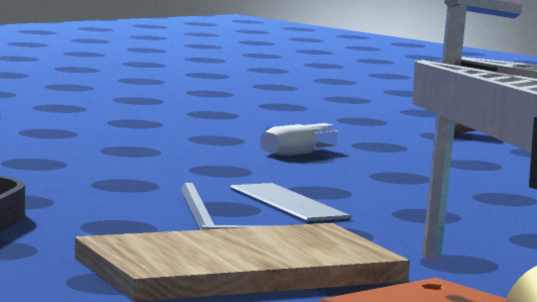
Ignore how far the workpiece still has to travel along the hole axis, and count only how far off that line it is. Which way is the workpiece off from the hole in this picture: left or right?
left
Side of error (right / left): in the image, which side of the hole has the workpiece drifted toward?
Left
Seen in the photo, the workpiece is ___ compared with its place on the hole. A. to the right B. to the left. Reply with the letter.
B
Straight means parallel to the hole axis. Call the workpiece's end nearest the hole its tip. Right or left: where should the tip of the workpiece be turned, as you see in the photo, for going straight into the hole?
right
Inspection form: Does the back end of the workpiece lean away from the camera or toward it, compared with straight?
The back end leans 7° away from the camera.
